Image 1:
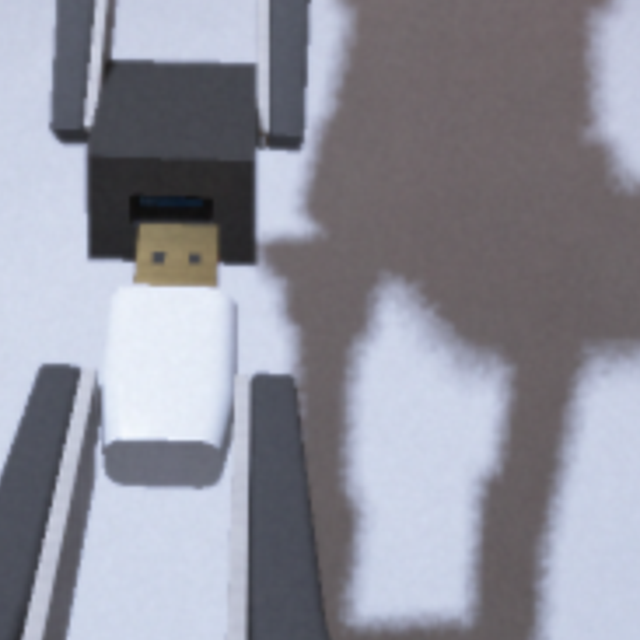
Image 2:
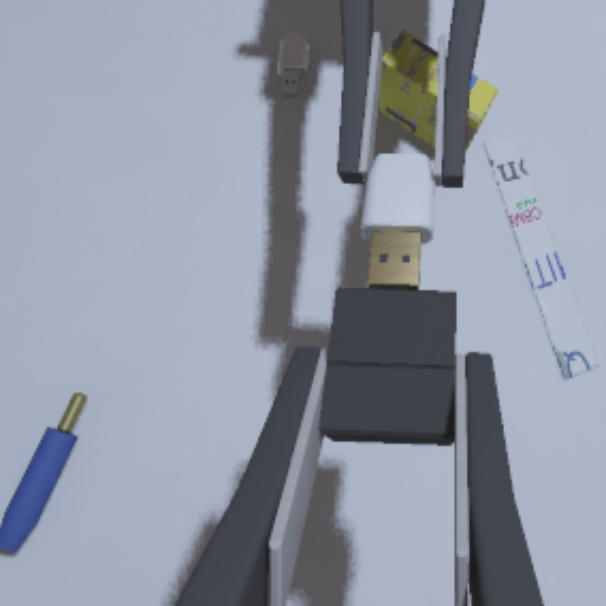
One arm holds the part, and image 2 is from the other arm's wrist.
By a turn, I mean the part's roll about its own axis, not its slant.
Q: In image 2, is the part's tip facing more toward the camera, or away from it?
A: toward
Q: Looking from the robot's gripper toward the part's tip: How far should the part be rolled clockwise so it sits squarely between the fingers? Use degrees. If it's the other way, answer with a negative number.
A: 0
